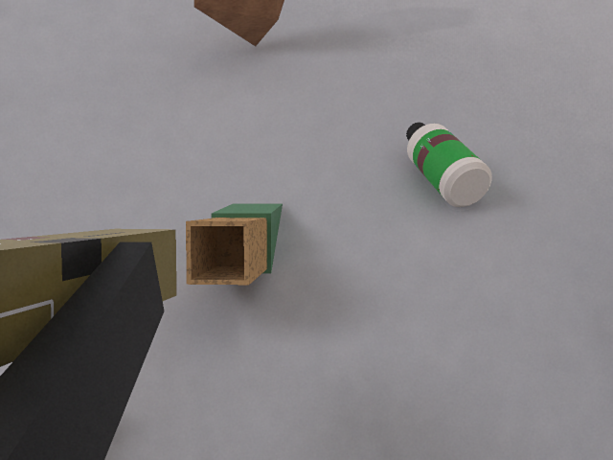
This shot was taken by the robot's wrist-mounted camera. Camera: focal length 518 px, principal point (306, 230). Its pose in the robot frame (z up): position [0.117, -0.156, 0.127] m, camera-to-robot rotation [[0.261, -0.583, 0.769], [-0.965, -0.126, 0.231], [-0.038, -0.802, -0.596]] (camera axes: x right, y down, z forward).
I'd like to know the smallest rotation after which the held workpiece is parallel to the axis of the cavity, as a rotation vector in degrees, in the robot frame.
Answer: [4, 1, 6]
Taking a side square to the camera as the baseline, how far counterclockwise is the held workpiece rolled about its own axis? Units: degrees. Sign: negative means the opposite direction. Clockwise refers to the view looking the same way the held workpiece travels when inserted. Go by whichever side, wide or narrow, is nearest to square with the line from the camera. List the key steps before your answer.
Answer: Across its tip, its midline runs from (146, 231) to (147, 291)
Square to the camera, that would run from (140, 232) to (153, 290)
So it's rolled about 13° clockwise
=> -13
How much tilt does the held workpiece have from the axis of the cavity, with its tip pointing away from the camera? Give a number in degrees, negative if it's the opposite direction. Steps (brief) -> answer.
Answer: If it were straight, the held workpiece would be seen about 22° from end-on
It's seen about 29° from end-on
Its tail end leans 29 - 22 = 7° away from the camera, so its tip points towards the camera
=> -7
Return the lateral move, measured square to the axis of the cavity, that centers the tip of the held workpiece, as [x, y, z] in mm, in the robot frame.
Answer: [0.9, -7.9, -1.2]
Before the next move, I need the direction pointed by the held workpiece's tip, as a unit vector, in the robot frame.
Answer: [0.84, 0.04, -0.55]
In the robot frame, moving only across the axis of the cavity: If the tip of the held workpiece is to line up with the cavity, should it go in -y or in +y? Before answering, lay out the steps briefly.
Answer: Move down in the image ≈ 3.9 mm, along [-0.45, -0.43, -0.79]
Move away from the camera ≈ -7.1 mm, along [-0.37, 0.89, -0.27]
y: 3.9 × -0.43 + -7.1 × 0.89 = -8.0 mm
=> -y
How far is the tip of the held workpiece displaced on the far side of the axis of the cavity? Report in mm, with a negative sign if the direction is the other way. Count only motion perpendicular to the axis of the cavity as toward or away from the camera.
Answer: 7.1
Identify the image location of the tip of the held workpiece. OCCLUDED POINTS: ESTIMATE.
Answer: (147, 261)
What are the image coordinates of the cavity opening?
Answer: (217, 253)
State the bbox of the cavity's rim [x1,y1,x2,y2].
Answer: [190, 226, 244, 280]
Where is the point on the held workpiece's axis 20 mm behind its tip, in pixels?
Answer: (96, 273)
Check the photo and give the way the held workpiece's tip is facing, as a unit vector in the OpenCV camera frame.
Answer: [0.20, -0.05, 0.98]
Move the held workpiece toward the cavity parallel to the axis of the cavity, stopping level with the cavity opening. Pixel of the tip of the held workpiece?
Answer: (191, 248)
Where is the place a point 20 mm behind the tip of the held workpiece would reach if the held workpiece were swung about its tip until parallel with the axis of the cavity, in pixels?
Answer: (108, 273)
